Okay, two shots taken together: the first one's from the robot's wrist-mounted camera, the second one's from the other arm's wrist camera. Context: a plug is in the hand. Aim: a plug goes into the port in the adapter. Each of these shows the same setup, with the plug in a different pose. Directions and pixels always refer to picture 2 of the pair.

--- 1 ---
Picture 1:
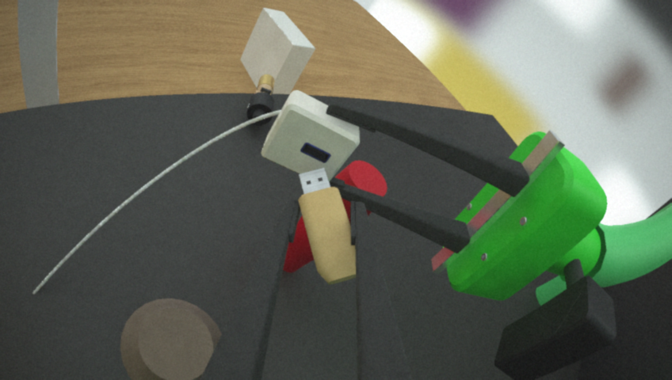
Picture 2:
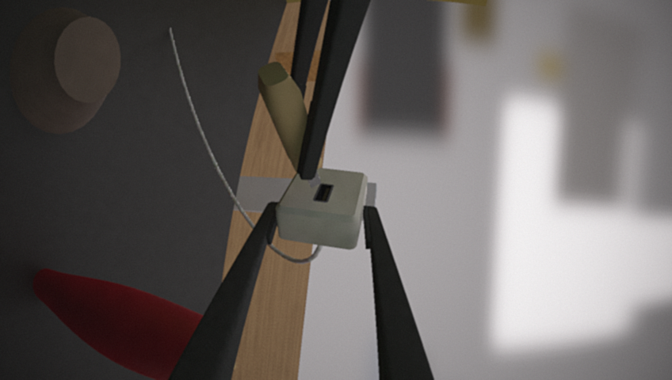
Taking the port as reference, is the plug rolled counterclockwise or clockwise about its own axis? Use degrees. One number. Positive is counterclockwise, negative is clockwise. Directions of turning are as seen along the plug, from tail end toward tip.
35

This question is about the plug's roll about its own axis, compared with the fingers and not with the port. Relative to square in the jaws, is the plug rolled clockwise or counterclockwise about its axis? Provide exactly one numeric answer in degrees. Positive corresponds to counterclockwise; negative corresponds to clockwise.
2

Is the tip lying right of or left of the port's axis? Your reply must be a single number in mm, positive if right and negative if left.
-5

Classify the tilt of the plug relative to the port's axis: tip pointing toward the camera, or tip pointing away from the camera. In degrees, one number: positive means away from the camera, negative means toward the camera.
23
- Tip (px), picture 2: (310, 175)
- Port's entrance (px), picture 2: (323, 192)
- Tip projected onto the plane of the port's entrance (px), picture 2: (311, 193)

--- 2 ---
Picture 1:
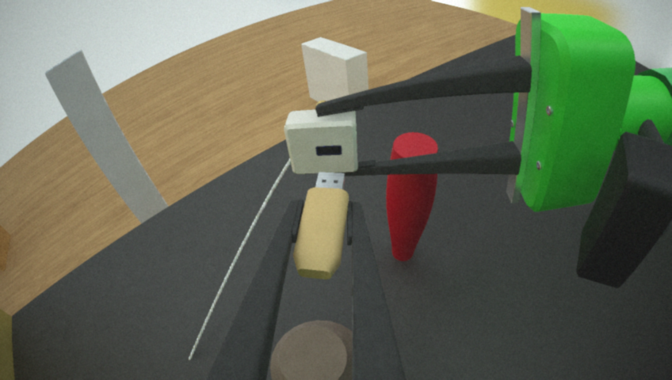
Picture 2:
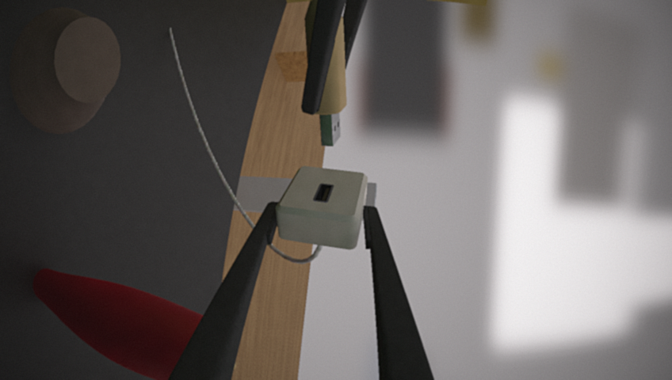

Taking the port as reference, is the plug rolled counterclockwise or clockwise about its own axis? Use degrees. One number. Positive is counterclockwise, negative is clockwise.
-2

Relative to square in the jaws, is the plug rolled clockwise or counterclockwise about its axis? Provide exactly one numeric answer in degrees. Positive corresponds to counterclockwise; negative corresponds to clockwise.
4

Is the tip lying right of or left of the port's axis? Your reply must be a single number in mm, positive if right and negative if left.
3

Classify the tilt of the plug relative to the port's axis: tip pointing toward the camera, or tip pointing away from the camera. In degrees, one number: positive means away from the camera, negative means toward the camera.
-6
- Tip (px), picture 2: (331, 141)
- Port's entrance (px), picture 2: (323, 192)
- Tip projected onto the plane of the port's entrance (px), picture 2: (330, 197)

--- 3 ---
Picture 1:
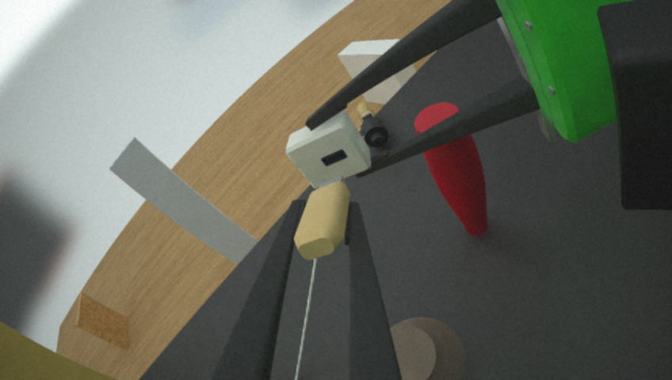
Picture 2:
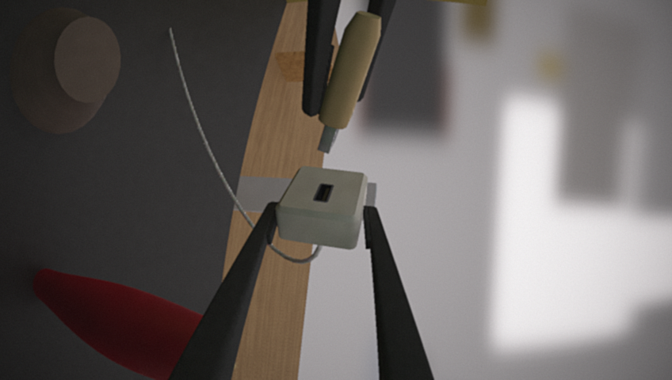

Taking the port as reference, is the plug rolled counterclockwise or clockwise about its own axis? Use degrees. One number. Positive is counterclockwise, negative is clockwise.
-1

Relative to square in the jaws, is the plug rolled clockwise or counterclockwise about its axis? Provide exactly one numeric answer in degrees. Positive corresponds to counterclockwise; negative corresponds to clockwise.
29

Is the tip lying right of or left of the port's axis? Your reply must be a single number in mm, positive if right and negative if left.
1

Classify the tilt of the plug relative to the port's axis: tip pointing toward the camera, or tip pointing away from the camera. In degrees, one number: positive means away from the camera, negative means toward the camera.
7
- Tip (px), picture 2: (326, 144)
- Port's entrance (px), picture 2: (323, 192)
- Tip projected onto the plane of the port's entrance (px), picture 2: (326, 194)

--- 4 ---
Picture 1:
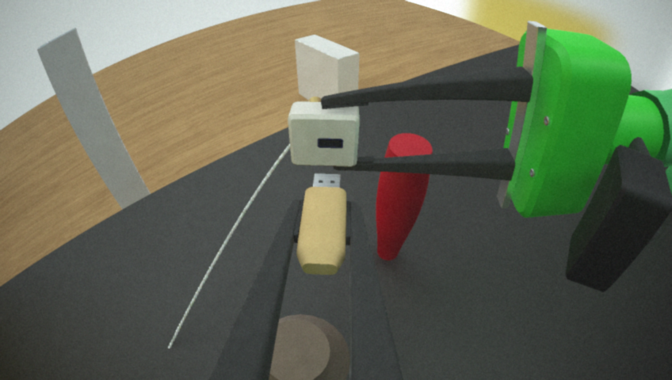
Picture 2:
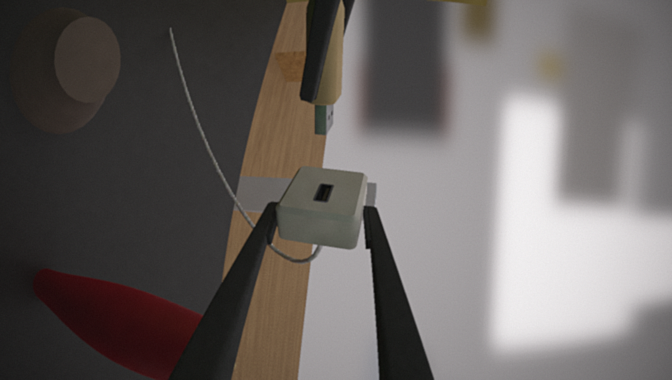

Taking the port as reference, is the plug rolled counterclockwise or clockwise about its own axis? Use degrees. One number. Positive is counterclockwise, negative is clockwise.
0

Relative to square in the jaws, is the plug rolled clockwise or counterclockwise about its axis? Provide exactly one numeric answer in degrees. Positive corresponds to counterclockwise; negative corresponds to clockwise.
0

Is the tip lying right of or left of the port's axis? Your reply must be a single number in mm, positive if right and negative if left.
0

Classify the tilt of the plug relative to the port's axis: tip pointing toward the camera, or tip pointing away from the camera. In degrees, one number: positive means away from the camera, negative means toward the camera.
0
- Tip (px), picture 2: (324, 129)
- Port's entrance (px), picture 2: (323, 192)
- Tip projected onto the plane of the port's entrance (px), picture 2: (323, 192)
